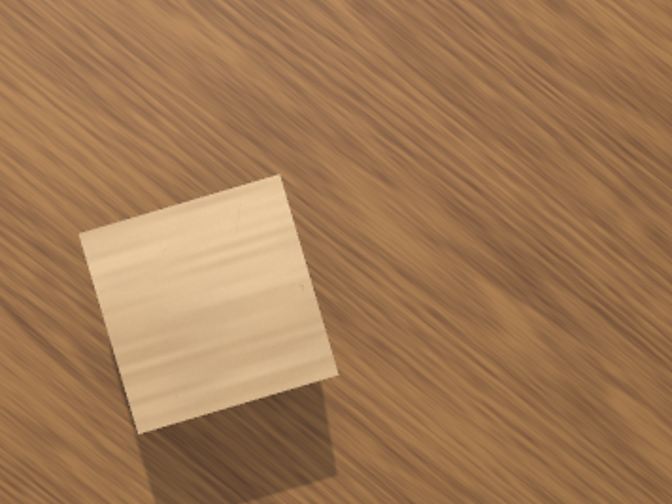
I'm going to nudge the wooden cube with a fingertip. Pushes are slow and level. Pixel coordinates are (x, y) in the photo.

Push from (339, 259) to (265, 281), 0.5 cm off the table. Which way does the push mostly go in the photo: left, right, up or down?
left

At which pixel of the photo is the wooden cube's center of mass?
(211, 299)

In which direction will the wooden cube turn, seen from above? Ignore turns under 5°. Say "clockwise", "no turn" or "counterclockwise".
no turn
